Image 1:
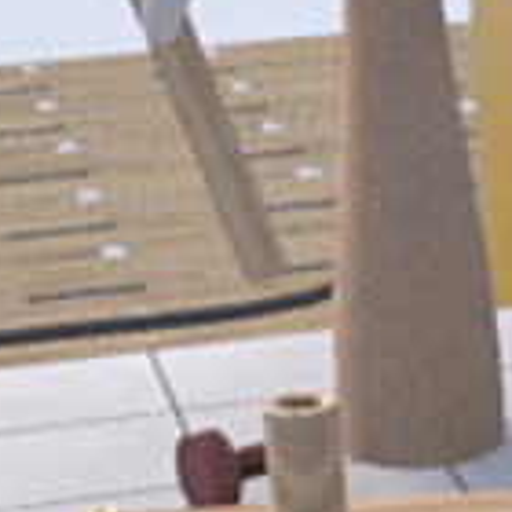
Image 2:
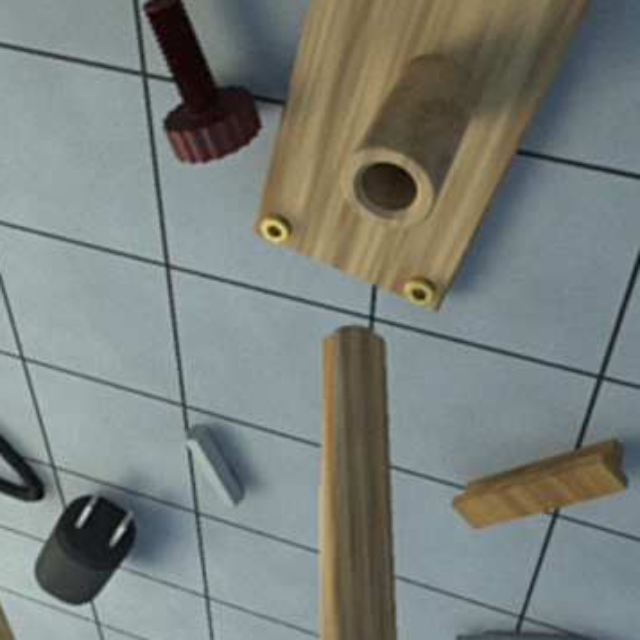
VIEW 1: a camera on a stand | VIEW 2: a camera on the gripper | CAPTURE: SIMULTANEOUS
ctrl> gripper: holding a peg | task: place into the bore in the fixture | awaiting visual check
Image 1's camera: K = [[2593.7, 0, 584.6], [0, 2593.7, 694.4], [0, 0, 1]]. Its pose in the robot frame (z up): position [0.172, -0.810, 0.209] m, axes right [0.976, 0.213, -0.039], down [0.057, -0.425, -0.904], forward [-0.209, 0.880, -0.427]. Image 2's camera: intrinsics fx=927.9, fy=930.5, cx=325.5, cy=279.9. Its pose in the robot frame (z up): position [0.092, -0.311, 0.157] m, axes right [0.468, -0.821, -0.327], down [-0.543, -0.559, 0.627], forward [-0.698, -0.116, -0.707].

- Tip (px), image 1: (267, 274)
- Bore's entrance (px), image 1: (300, 401)
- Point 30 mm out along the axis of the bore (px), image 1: (287, 258)
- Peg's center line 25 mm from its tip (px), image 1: (227, 175)
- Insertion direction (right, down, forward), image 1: [0.04, 0.90, 0.43]
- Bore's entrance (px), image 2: (387, 190)
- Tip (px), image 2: (353, 334)
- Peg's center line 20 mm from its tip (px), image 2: (355, 470)
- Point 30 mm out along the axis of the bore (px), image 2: (326, 311)
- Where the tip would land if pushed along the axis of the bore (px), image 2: (406, 218)
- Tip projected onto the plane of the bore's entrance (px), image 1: (279, 409)

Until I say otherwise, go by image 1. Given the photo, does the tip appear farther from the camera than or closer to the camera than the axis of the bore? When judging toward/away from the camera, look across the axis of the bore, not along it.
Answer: Closer

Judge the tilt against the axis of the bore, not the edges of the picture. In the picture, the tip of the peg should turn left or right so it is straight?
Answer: left

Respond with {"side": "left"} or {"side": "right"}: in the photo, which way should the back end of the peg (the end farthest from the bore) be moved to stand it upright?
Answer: {"side": "right"}

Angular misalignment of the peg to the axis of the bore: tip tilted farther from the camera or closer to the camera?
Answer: Farther

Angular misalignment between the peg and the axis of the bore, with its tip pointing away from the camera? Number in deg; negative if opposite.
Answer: 22
